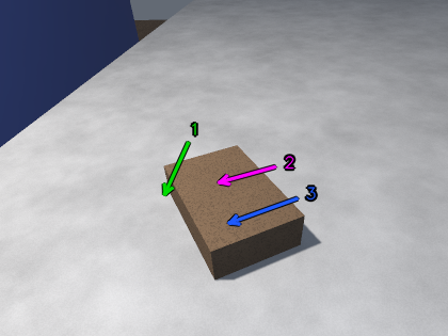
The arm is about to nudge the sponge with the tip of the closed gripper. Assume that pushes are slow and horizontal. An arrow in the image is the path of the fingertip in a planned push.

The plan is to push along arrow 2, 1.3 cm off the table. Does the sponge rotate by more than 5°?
Yes
